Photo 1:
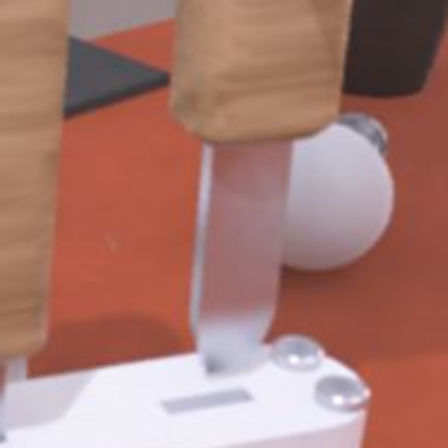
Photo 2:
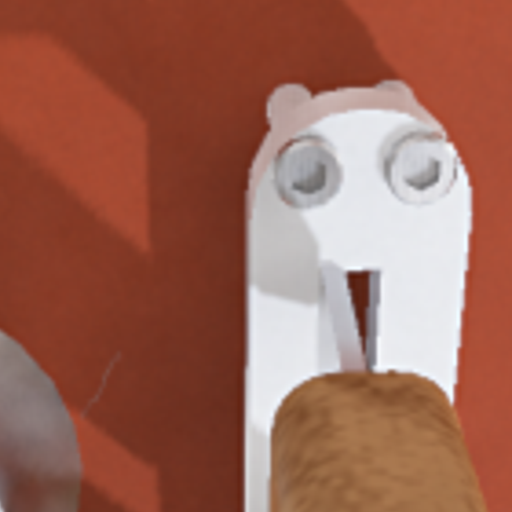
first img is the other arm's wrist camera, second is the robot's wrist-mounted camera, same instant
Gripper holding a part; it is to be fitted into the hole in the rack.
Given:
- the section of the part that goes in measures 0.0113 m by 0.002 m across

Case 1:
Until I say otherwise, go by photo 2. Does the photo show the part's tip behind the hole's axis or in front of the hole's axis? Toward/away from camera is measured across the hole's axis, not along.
In front
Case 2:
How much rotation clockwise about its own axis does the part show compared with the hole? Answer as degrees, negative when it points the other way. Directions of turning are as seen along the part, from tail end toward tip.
0
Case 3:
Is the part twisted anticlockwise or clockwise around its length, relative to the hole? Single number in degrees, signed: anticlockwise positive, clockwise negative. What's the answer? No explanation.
0
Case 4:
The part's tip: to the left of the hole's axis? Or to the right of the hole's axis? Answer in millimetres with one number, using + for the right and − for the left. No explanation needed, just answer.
-2.5
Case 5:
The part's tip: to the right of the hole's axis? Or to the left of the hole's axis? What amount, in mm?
Left, 2.5 mm
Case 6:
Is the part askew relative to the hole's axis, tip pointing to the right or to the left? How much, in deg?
Right, 1 degree
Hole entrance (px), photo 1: (206, 400)
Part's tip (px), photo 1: (227, 368)
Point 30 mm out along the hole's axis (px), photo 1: (233, 190)
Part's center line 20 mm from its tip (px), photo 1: (240, 231)
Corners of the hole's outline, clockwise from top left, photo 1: (156, 401), (243, 386), (257, 400), (168, 415)
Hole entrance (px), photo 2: (360, 328)
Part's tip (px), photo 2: (323, 290)
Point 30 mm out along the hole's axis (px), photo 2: (403, 477)
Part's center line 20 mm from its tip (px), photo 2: (341, 385)
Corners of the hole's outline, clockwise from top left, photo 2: (346, 270), (381, 268), (374, 384), (340, 385)
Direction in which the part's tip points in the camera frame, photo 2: [0.04, -0.58, 0.81]
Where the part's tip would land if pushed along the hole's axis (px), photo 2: (321, 283)
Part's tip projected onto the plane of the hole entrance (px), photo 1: (225, 379)
